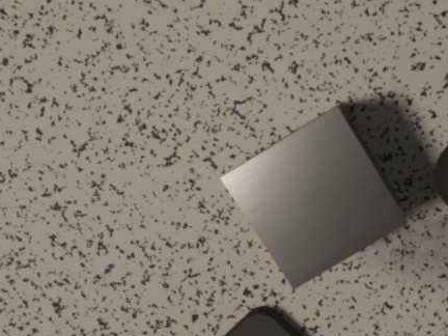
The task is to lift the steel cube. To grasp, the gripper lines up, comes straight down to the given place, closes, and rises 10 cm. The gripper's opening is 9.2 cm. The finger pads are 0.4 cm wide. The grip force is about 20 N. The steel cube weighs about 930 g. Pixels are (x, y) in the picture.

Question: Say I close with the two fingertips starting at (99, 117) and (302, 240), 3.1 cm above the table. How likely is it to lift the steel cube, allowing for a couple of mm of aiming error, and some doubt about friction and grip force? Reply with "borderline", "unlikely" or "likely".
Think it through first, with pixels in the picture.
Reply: Way in: a finger hits the steel cube at (315, 274).
Answer: unlikely
